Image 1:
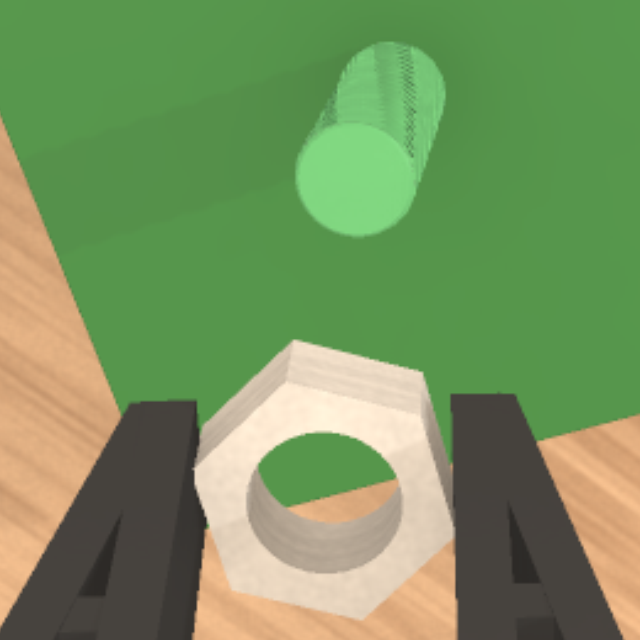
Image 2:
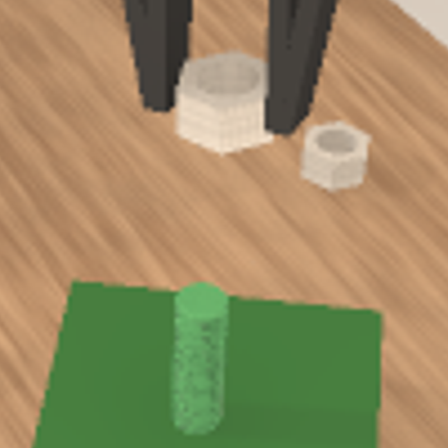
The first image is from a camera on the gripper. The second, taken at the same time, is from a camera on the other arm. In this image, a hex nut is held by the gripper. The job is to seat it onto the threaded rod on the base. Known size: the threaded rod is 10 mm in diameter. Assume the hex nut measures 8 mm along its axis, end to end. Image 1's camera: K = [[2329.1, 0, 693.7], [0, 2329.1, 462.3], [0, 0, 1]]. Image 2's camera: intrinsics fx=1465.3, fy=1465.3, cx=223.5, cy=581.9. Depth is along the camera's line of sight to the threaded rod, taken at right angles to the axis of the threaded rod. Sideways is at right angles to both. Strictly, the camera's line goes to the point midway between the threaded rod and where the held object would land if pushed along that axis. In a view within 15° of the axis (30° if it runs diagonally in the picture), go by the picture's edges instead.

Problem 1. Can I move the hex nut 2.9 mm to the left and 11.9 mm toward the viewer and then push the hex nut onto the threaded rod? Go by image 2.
No. Swing the hex nut's tail end 4 degrees to the right, pivoting on its leading end. Then make that move, and slide it straight on.
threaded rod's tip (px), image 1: [354, 181]
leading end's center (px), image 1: [331, 455]
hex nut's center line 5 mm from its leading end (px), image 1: [327, 483]
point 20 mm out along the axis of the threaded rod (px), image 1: [320, 256]
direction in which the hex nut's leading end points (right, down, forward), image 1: [-0.09, -0.39, 0.92]
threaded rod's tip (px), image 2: [202, 299]
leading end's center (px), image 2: [228, 124]
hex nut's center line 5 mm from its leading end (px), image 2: [228, 98]
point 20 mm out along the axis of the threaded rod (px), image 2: [207, 208]
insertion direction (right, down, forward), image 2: [-0.05, 0.62, 0.78]
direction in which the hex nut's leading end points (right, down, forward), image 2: [0.02, 0.65, 0.76]
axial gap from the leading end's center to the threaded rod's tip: 28.5 mm
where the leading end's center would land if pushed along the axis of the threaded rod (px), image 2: [220, 257]
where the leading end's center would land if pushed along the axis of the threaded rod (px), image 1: [376, 323]

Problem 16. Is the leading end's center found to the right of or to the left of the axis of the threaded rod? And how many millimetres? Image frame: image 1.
5.8 mm right

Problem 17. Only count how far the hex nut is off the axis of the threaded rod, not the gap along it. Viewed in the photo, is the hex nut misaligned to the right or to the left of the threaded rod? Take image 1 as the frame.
Right
